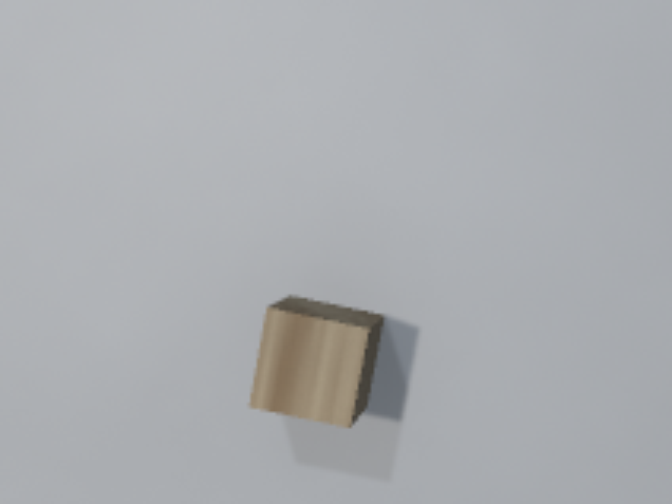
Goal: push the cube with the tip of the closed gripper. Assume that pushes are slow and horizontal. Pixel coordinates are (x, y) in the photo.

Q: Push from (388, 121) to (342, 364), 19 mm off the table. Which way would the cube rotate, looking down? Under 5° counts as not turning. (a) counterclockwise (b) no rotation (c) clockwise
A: c
